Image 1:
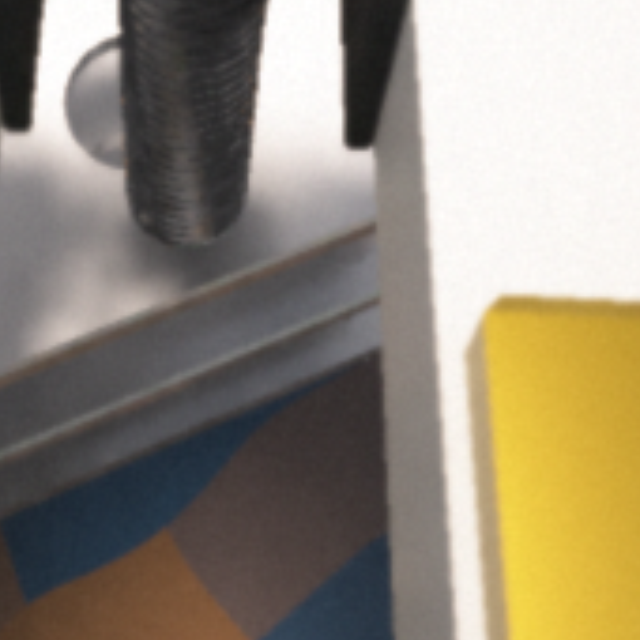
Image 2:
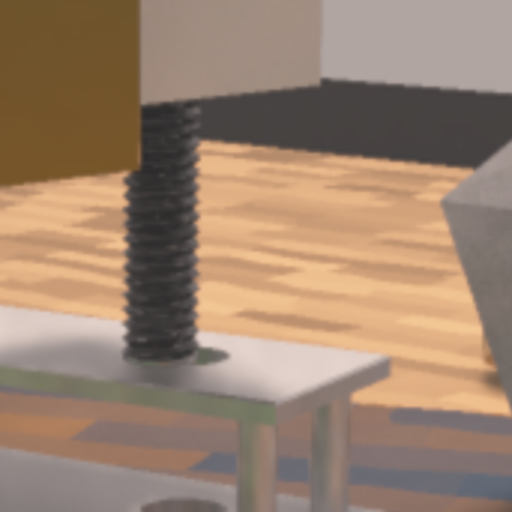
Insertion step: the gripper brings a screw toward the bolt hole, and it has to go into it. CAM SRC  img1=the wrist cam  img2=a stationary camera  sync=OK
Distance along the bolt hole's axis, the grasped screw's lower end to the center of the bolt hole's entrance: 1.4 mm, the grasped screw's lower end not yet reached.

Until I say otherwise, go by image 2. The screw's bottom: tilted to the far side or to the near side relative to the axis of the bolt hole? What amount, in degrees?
0 degrees
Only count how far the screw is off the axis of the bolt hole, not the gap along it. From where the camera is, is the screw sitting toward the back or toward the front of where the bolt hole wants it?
front
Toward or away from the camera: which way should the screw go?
Away from the camera
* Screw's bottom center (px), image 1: x=185, y=185
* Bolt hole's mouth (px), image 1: x=132, y=99
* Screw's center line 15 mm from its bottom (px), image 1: x=188, y=106
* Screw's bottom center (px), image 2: x=160, y=359
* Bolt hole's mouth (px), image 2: x=185, y=355
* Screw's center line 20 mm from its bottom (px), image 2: x=161, y=203
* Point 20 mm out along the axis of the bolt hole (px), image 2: x=186, y=203
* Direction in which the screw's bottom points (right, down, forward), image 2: [0.04, 0.96, 0.29]
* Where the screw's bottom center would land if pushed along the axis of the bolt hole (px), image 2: x=160, y=370
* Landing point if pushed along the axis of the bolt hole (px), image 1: x=185, y=192
